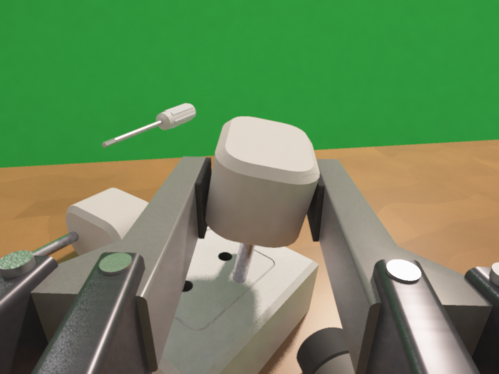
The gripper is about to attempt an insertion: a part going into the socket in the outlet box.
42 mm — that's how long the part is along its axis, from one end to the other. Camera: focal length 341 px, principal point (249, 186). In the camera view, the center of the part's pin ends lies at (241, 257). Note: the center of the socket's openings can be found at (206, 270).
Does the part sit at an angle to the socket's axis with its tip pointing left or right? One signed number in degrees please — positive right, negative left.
-7
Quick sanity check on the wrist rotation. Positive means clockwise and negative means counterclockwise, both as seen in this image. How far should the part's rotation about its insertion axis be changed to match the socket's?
35°
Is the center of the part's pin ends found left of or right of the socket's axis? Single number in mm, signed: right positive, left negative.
11
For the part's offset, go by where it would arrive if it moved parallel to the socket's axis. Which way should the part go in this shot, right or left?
It should go left.
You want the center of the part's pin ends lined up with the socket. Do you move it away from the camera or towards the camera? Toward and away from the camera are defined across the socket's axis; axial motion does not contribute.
Towards
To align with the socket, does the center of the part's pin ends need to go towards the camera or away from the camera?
Towards
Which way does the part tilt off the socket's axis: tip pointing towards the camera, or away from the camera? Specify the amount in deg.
4° away
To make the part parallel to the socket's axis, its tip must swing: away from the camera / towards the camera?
Towards
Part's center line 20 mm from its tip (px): (253, 208)
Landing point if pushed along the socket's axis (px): (240, 267)
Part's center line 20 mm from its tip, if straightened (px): (245, 205)
